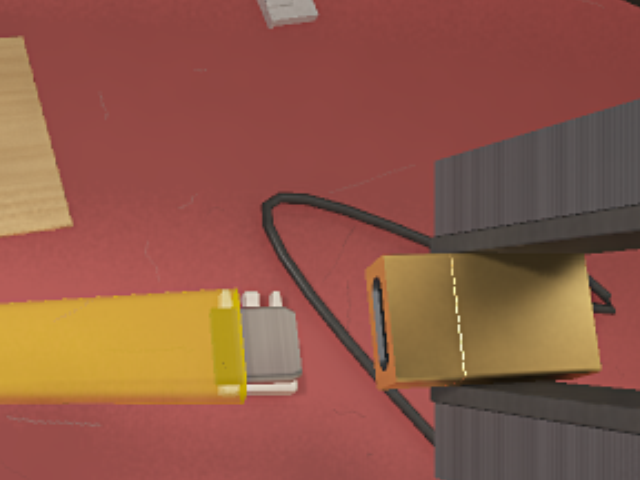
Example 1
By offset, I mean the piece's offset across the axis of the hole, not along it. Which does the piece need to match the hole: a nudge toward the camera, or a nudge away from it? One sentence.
It needs a nudge toward the camera.

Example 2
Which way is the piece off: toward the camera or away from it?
Away from the camera, 4.5 mm.

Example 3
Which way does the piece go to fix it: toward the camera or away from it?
Toward the camera, 4.5 mm.

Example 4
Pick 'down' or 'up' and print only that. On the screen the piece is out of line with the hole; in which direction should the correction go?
up

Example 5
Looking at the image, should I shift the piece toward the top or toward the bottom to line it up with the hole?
Shift it toward the top of the image.

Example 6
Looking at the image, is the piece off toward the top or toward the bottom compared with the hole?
It's off toward the bottom of the image.
